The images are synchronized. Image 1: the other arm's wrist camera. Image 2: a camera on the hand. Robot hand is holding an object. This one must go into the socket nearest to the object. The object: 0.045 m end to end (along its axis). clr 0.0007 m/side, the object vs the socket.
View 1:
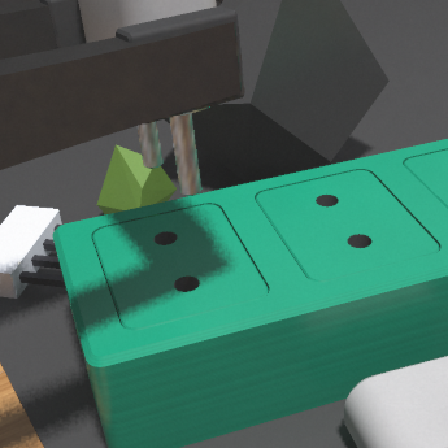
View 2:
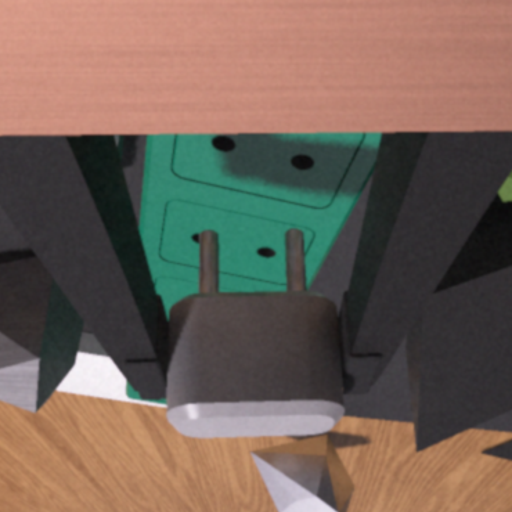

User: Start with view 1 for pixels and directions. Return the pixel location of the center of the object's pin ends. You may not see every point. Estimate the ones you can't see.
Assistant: x=171, y=178
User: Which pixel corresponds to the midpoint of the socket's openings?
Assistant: x=175, y=260
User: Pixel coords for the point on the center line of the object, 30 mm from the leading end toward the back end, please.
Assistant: x=149, y=35
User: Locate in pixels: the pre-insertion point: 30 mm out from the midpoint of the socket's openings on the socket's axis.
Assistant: x=160, y=143
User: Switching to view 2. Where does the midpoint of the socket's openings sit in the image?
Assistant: x=263, y=153
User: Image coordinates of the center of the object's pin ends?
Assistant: x=251, y=232
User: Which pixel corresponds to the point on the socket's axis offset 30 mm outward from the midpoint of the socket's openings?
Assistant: x=248, y=262
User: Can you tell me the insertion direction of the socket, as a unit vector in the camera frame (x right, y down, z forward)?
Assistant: [0.09, -0.91, 0.41]
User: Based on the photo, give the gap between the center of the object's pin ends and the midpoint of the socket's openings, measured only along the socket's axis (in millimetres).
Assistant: 21.4 mm
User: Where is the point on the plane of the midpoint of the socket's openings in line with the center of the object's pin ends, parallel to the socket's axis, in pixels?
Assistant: x=261, y=157
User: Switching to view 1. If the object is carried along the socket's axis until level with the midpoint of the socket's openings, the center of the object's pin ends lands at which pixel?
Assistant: x=181, y=258
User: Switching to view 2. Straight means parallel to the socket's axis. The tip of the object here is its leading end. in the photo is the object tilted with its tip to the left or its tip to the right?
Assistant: left
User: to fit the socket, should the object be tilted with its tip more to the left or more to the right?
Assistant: right
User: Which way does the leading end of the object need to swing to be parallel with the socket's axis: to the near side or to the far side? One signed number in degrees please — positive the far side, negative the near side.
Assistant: 0.9
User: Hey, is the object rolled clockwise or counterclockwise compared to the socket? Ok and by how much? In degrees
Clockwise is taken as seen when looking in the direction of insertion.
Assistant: counterclockwise, 11.5 deg
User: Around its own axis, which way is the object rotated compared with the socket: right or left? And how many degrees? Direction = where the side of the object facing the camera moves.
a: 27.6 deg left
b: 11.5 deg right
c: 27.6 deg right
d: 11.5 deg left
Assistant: d
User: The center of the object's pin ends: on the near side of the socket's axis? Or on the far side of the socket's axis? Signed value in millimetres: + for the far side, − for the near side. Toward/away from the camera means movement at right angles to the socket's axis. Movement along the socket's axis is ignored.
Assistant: 1.5
